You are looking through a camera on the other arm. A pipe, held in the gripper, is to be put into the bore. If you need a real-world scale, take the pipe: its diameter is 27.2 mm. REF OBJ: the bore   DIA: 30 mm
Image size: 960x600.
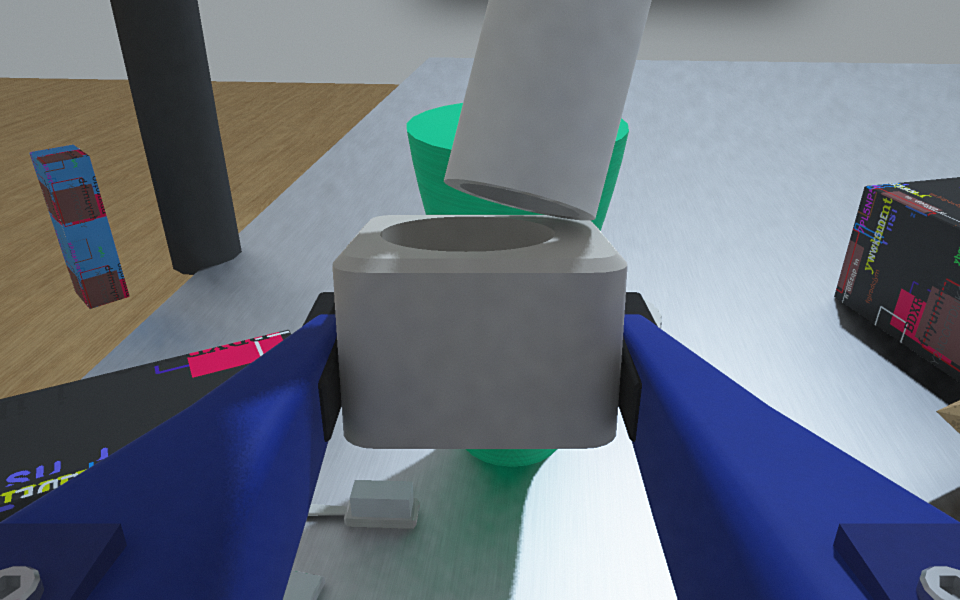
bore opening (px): [467, 231]
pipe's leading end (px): [519, 200]
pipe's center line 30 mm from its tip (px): [561, 32]
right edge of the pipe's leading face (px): [594, 219]
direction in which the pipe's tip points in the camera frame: [-0.24, 0.97, 0.04]
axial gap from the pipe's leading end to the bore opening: 5 mm
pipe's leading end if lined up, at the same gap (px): [467, 203]
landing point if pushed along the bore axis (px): [518, 228]
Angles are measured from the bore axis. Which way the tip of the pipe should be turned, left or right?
It should be turned to the right.
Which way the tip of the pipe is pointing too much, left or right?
It points too much to the left.
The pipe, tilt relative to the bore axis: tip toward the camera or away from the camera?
toward
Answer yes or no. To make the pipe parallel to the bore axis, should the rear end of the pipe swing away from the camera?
no
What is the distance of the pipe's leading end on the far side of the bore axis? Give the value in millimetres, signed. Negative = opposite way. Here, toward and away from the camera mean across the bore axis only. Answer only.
4
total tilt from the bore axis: 20°
